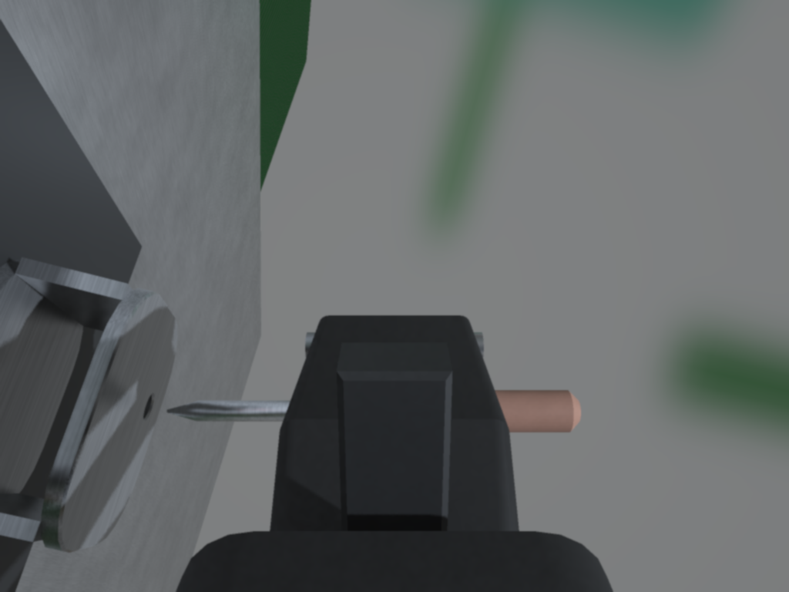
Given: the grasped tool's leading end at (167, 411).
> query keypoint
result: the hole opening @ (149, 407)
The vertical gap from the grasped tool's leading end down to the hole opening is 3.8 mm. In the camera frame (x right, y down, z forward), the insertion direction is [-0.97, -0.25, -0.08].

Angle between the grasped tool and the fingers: 90 deg
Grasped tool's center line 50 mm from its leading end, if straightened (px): (400, 466)
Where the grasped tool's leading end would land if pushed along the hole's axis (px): (148, 406)

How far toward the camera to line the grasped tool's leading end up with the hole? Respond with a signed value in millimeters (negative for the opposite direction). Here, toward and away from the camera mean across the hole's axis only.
0

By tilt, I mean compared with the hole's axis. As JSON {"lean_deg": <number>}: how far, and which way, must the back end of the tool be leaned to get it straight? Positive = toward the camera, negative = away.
{"lean_deg": -8}

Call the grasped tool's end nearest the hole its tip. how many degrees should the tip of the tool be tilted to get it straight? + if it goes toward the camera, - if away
+8°

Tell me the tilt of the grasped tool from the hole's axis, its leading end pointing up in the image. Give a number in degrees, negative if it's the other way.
-13
